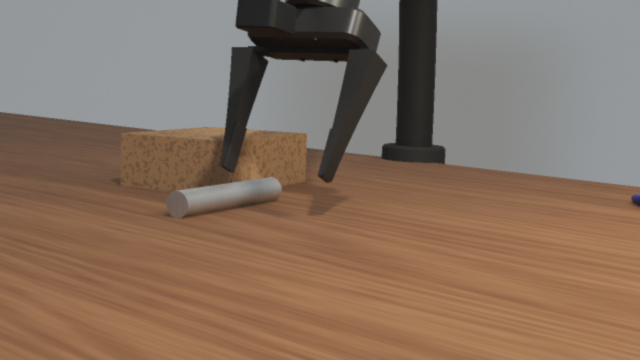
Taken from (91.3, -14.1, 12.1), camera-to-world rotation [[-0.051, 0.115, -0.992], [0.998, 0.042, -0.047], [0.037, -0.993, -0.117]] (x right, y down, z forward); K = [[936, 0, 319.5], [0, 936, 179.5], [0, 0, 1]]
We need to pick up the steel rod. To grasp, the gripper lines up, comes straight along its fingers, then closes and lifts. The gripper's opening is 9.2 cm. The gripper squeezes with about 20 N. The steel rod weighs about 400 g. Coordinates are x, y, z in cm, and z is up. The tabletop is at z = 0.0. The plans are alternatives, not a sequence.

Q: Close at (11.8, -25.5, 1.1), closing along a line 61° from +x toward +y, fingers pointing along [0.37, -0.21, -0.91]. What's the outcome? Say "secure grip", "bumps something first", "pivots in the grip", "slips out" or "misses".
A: secure grip

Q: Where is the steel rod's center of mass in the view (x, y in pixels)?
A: (227, 196)

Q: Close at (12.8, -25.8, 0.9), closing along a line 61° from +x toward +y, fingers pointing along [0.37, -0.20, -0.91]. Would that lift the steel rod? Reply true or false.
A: true

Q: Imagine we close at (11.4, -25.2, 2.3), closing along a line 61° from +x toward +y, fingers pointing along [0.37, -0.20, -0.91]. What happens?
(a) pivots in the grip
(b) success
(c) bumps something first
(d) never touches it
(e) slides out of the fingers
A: e

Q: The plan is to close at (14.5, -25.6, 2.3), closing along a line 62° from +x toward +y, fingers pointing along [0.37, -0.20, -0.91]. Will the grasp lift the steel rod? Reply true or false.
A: false

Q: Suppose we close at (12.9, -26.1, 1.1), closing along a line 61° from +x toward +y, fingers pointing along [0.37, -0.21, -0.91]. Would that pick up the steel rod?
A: Yes.

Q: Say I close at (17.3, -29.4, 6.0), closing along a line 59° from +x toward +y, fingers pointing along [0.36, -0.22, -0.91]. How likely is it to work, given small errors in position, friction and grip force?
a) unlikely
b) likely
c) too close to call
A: a

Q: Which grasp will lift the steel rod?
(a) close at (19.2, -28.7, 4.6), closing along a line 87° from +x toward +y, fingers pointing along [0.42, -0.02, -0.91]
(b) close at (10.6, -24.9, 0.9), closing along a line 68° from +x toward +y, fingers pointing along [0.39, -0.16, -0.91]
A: (b)

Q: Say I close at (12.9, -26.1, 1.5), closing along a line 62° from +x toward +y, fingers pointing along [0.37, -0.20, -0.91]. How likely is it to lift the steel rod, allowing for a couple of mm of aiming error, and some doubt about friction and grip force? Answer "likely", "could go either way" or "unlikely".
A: could go either way
